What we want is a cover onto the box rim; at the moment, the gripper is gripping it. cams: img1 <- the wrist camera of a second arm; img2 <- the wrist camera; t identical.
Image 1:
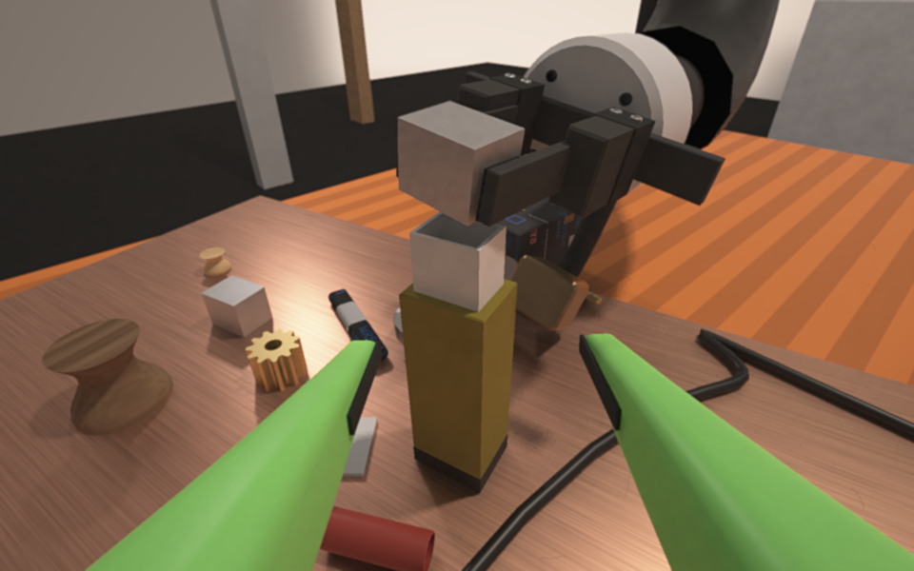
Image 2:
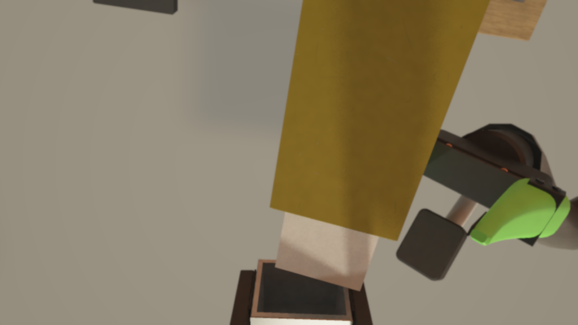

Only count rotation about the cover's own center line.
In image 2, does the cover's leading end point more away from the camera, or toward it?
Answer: Toward

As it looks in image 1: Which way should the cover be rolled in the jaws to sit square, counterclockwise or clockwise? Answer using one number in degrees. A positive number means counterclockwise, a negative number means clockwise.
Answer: 0

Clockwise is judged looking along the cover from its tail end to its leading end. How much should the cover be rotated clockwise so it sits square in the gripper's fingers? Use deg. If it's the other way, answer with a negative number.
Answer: 0
